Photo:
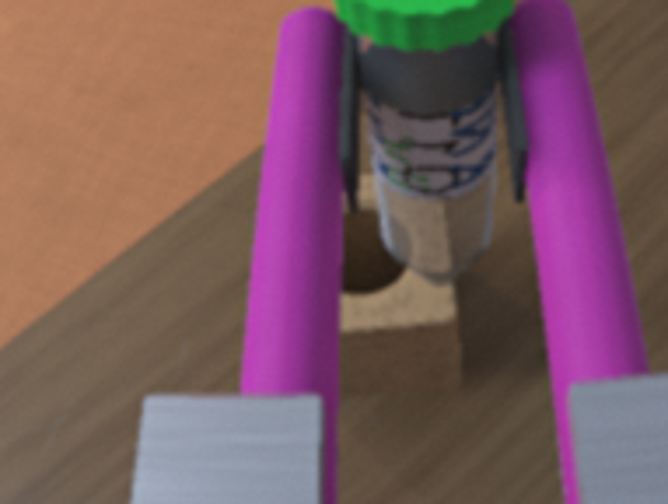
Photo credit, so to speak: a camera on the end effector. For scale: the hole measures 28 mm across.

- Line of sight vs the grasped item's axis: 31 degrees
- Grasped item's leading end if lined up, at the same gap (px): (359, 238)
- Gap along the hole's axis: 5 mm
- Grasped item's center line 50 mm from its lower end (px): (433, 153)
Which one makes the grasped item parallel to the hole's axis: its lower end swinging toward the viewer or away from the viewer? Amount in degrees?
Away, 2 degrees
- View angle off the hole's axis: 32 degrees
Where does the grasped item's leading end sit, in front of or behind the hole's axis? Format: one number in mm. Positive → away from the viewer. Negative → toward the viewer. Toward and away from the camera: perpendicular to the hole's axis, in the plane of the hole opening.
-16
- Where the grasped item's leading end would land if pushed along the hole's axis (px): (440, 285)
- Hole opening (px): (361, 247)
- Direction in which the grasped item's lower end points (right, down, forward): [0.04, 0.66, 0.75]
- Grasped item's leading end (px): (440, 276)
